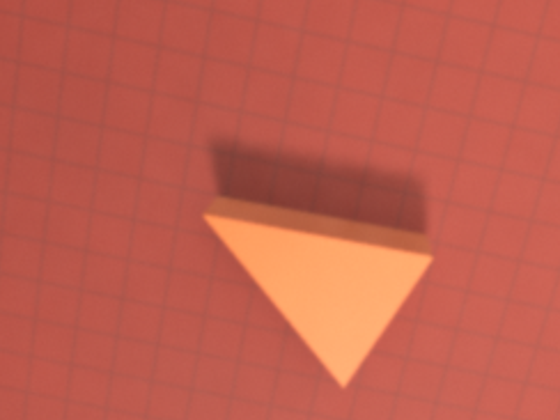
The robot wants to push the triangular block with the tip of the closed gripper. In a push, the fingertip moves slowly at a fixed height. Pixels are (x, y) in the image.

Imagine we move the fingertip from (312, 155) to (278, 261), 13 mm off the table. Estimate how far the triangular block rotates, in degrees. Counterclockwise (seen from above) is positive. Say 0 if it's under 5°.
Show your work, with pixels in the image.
In the image, it goes mostly down.
The center of mass is at (328, 275).
The push's line passes left of the center of mass.
Pushing down, left of the center of mass, turns it counterclockwise.
Answer: 26
